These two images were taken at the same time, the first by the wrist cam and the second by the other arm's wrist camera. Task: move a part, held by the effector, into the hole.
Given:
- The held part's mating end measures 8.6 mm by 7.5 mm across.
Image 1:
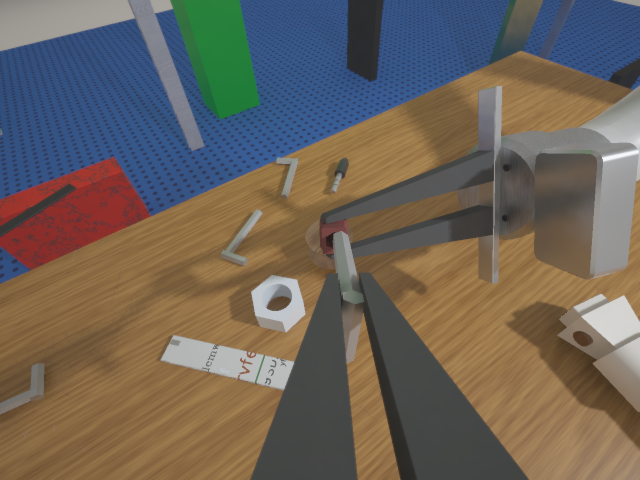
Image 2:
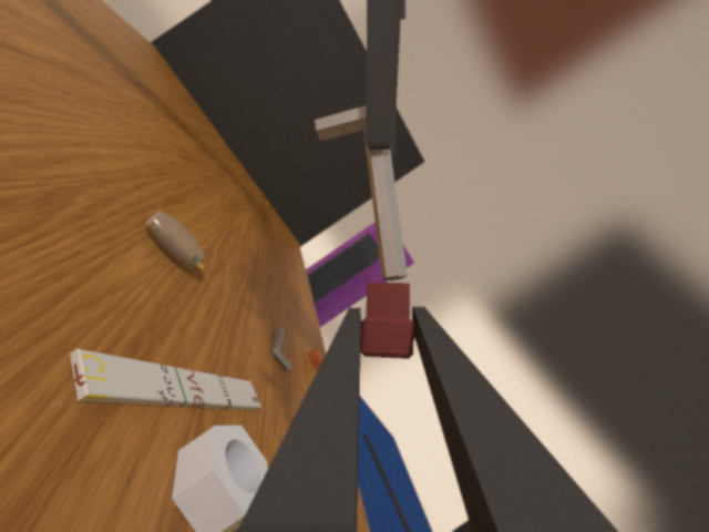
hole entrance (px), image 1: (334, 241)
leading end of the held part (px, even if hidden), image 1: (340, 238)
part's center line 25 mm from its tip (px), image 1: (343, 260)
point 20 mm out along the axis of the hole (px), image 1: (335, 252)
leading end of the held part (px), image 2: (394, 279)
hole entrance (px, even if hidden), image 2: (389, 285)
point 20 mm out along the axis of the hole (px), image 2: (390, 229)
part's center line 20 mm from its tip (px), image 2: (387, 222)
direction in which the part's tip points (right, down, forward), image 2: [0.11, 0.98, -0.19]
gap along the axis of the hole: 0.17 cm
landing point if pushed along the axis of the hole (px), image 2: (394, 284)
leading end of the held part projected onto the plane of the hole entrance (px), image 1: (340, 237)
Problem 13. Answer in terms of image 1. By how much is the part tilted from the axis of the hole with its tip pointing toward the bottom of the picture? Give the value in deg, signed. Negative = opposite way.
-9
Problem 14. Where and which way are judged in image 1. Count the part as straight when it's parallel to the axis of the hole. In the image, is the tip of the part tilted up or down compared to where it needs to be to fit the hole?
up
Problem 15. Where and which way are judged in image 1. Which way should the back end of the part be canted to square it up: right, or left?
It should be canted left.
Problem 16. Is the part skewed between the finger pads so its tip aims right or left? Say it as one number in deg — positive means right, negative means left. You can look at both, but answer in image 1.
-1
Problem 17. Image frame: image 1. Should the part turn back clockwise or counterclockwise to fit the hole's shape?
counterclockwise
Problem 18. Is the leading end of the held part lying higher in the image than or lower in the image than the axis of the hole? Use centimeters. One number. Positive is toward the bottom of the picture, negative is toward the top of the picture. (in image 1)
-0.21
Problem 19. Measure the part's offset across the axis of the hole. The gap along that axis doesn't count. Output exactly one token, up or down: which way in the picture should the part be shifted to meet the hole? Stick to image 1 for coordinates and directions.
down
